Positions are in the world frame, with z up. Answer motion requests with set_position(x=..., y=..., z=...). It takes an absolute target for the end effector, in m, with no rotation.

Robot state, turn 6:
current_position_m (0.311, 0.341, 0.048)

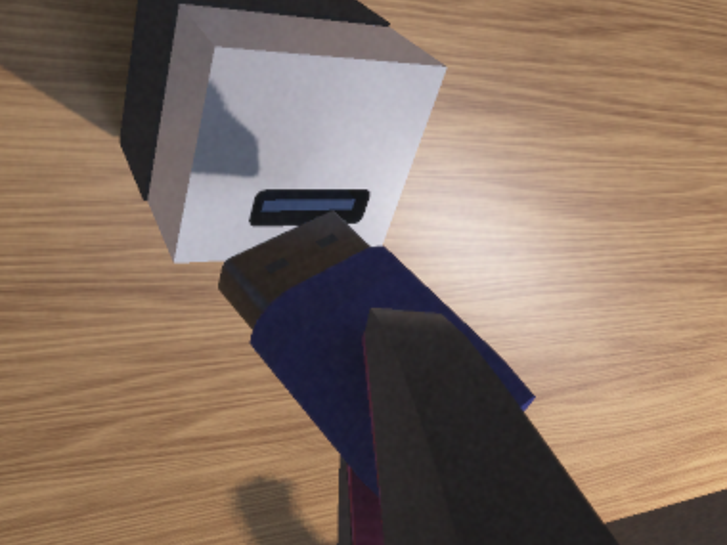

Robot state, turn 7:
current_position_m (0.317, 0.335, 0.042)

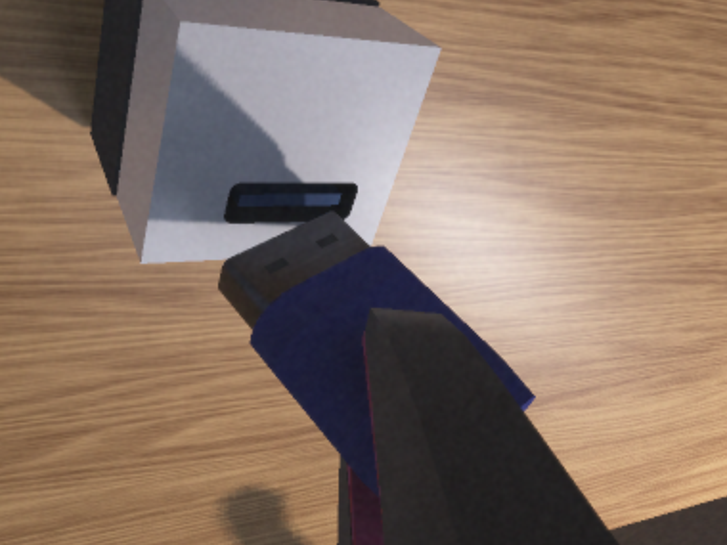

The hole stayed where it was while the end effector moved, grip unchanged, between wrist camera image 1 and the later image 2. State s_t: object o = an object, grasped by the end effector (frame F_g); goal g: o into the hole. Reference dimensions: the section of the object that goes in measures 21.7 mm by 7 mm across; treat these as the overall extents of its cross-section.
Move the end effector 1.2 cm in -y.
set_position(x=0.317, y=0.323, z=0.042)

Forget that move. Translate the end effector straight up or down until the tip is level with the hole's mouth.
set_position(x=0.317, y=0.335, z=0.037)
